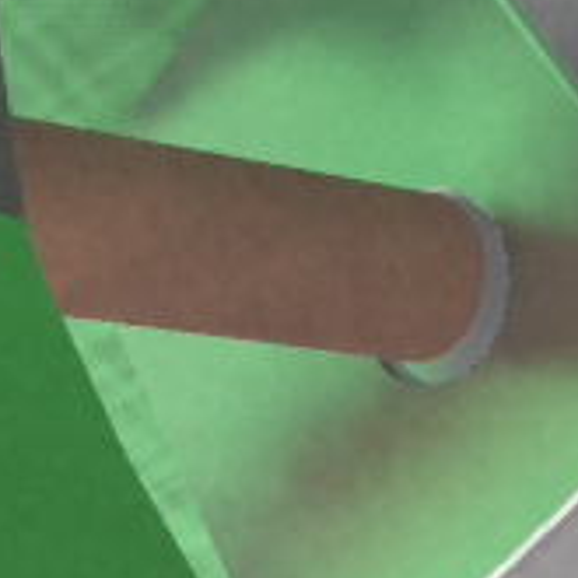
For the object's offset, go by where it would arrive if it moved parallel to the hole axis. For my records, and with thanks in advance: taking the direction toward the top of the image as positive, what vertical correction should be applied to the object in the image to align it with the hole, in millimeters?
-0.7 mm
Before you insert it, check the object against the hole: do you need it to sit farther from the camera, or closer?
Farther
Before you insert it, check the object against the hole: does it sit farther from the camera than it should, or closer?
Closer
